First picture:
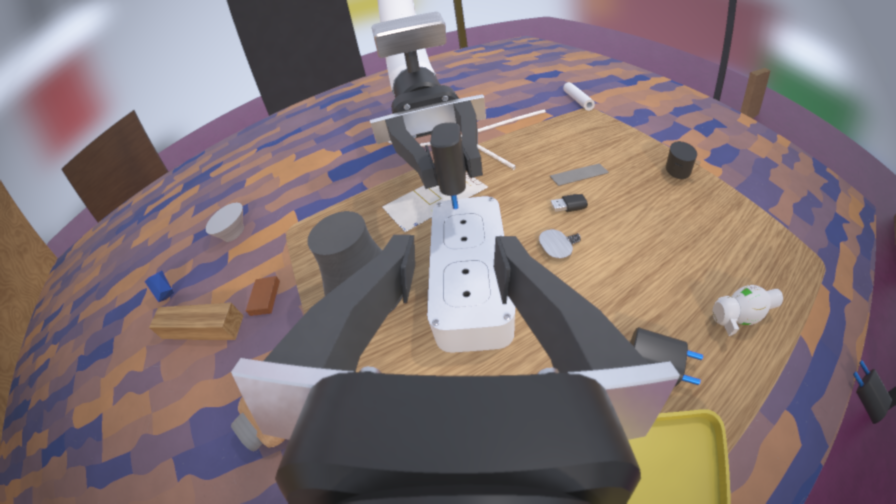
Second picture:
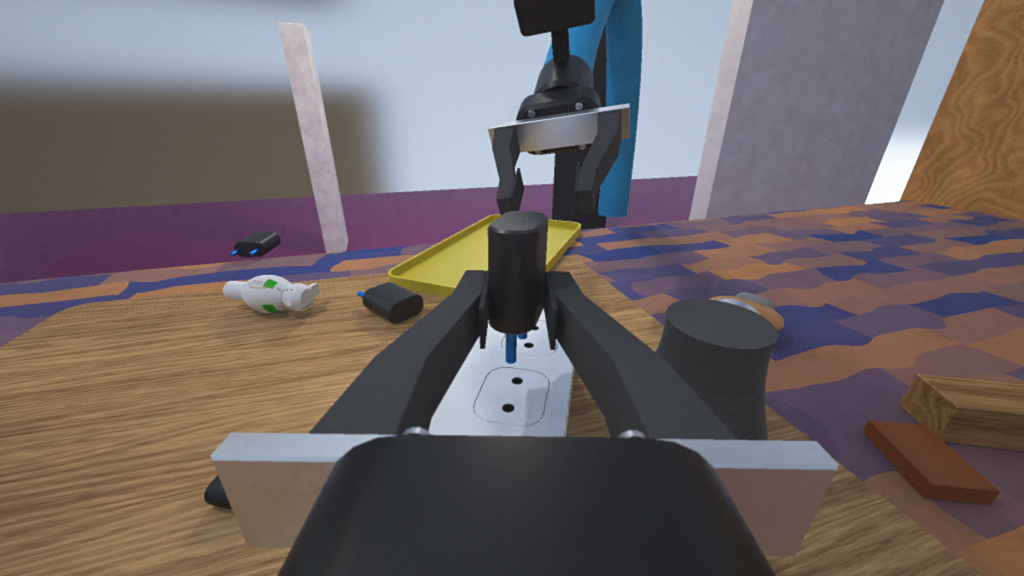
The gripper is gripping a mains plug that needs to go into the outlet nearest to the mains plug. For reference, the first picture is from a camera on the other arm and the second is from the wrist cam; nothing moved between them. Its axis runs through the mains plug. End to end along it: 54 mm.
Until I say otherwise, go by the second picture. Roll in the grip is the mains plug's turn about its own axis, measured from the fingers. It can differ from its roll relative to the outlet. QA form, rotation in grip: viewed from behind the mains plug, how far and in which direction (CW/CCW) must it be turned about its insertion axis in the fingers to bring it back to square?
14.9° CCW
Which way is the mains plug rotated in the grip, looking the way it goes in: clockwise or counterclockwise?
clockwise
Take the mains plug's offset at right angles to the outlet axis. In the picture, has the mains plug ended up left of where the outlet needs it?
No
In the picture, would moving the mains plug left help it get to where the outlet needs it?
Yes
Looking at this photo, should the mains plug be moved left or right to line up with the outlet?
It should be moved left.
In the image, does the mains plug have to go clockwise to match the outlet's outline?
No.
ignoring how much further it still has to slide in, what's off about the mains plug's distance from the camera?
it's too close
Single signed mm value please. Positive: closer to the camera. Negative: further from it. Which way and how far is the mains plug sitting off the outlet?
4.5
